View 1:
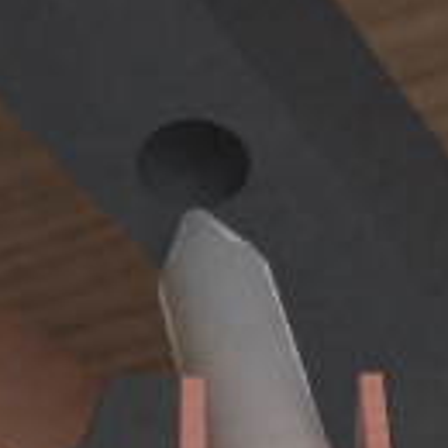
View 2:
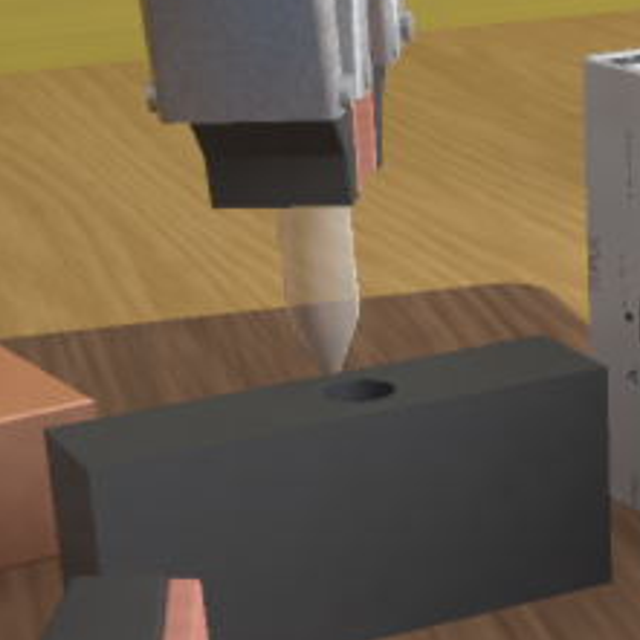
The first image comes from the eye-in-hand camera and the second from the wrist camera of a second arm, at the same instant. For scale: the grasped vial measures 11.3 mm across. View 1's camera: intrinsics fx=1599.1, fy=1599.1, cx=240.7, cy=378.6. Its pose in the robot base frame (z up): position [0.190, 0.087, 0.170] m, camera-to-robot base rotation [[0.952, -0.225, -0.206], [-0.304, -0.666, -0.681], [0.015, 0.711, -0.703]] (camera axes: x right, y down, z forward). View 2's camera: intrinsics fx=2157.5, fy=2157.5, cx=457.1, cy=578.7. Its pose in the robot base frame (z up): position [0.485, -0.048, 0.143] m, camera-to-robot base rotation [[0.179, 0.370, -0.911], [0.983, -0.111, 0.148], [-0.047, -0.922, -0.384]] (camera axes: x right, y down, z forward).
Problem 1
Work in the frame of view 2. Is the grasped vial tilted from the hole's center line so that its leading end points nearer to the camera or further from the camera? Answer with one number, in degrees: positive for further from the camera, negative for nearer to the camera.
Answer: 10.8
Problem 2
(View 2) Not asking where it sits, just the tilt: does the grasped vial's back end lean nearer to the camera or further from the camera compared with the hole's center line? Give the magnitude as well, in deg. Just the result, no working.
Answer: 10.8 degrees nearer
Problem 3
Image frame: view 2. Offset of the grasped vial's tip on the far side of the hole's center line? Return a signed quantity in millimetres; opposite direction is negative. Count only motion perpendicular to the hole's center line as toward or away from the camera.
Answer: 0.8
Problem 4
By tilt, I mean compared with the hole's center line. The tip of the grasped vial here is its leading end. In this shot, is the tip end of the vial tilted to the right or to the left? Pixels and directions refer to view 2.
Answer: It's tilted to the right.
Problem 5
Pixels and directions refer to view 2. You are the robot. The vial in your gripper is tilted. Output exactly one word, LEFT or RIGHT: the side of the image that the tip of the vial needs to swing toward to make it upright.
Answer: LEFT
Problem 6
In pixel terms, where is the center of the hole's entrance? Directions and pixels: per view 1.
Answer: [193, 165]
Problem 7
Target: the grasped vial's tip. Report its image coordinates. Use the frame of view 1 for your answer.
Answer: [195, 219]
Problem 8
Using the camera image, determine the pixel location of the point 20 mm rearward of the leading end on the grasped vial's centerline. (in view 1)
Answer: [234, 352]
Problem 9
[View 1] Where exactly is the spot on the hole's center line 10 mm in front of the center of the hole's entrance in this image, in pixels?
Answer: [192, 228]
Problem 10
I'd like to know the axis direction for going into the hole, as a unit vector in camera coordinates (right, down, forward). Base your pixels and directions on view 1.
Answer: [-0.02, -0.71, 0.70]
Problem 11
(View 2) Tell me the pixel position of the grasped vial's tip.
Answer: [330, 370]
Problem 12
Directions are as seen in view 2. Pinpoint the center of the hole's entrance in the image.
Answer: [359, 390]
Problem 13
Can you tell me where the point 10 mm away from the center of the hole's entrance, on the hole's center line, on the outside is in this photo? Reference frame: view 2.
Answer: [355, 330]
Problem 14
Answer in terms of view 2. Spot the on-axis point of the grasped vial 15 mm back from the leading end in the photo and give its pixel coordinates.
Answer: [320, 286]
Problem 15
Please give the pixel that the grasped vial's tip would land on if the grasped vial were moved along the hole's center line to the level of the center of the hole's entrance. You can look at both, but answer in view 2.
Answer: [332, 391]
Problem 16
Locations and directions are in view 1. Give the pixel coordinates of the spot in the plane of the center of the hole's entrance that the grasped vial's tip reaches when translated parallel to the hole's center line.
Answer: [195, 199]
